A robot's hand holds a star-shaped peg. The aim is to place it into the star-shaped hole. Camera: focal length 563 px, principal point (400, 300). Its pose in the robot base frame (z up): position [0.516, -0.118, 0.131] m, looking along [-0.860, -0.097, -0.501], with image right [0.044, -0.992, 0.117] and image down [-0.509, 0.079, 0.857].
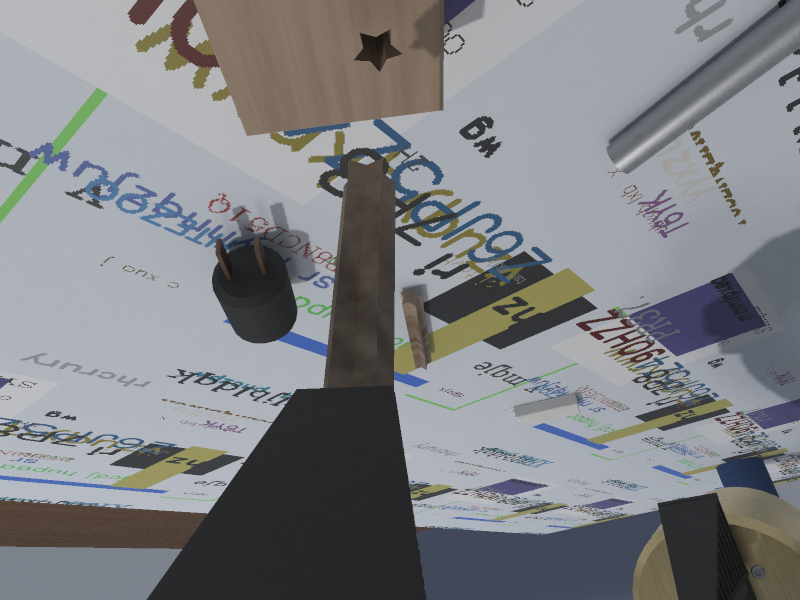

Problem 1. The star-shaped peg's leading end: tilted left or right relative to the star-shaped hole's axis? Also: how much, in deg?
right, 6°
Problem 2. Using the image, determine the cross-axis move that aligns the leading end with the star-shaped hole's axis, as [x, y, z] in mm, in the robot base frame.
[5.1, -4.5, 0.0]
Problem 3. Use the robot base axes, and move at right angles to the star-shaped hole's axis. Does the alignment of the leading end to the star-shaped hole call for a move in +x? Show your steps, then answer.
Move right ≈ 5.1 mm, along [0.11, -0.99, 0.00]
Move away from the camera ≈ -4.6 mm, along [-0.99, -0.11, 0.00]
x: 5.1 × 0.11 + -4.6 × -0.99 = 5.1 mm
=> yes
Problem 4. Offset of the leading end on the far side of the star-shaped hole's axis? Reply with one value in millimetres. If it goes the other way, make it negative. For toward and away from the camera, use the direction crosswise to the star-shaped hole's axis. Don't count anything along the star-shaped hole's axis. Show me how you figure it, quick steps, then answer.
Leading end at (368, 177), star-shaped hole at (377, 50)
Gap along the axis ≈ 30.2 mm
Pushed straight in, it lands at (356, 72)
Its miss has a component of 19.0 px away from the camera
Scale that way ≈ 4.14 px/mm
Offset = 19.0 / 4.14 = 4.6 mm
=> 4.6
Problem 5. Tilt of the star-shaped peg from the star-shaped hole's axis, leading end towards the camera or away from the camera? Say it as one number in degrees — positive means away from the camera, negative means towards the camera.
10
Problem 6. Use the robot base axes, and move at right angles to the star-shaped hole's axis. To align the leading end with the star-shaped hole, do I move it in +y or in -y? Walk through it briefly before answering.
Move right ≈ 5.1 mm, along [0.11, -0.99, 0.00]
Move away from the camera ≈ -4.6 mm, along [-0.99, -0.11, 0.00]
y: 5.1 × -0.99 + -4.6 × -0.11 = -4.5 mm
=> -y
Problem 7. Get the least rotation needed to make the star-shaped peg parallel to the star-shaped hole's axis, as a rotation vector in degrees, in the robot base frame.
[7, -10, 0]
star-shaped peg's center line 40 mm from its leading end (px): (358, 353)
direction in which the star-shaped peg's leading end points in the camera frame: [0.00, -0.76, 0.64]
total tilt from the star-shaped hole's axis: 12°
